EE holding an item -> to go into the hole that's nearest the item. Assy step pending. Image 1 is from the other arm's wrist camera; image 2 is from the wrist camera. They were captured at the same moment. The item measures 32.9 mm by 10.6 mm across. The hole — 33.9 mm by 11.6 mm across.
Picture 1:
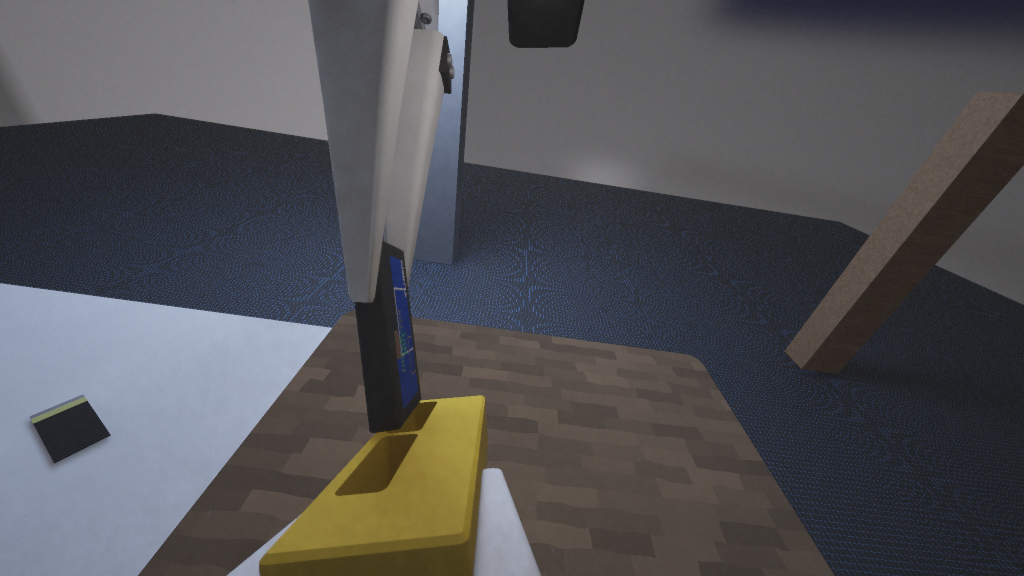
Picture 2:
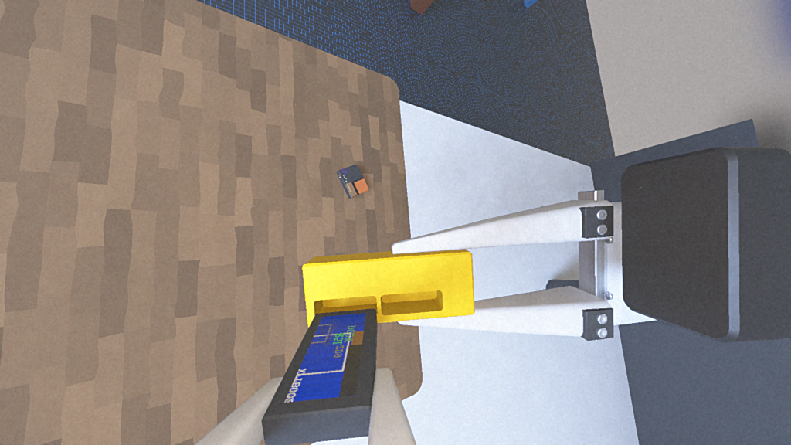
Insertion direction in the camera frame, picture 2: [-0.04, -0.08, 1.00]
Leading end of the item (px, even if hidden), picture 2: (346, 319)
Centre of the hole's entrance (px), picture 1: (415, 415)
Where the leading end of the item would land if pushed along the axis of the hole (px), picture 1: (398, 416)
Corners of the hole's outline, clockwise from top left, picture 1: (410, 403), (438, 401), (420, 430), (384, 433)
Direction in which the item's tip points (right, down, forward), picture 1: [0.13, 0.99, -0.03]
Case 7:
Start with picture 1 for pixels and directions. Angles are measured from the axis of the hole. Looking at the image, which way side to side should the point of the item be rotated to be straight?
Left
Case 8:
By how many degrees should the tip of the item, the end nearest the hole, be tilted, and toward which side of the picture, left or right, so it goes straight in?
4° to the left
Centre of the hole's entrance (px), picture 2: (345, 308)
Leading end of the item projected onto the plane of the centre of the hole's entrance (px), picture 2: (346, 319)
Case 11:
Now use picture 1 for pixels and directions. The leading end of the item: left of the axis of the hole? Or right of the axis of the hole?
Left
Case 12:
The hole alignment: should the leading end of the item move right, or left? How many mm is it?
6 mm right
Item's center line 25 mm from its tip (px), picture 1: (390, 348)
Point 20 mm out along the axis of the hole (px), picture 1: (412, 361)
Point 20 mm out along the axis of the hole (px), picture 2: (339, 325)
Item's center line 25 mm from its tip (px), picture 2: (339, 348)
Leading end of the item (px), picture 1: (398, 414)
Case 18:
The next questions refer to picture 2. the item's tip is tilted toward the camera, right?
yes
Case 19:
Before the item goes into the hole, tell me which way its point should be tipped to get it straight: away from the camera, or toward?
Away
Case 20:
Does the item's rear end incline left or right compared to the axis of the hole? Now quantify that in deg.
2 degrees right
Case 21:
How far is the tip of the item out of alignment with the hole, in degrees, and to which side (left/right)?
2 degrees, left
